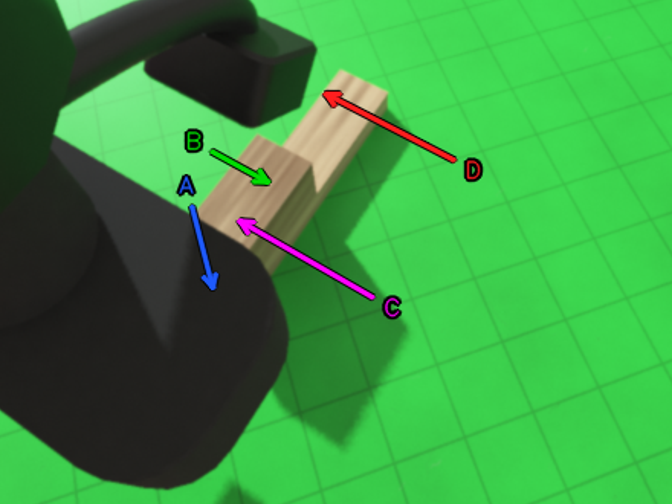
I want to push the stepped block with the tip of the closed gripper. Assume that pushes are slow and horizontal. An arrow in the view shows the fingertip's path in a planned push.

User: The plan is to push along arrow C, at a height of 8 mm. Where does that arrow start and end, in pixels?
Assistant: From (372, 297) to (240, 221)

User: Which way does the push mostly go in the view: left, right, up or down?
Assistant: left

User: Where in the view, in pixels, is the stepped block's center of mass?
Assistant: (279, 192)

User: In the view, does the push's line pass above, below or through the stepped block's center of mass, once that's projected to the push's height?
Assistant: Below it

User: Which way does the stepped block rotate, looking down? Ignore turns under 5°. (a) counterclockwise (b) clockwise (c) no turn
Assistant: b
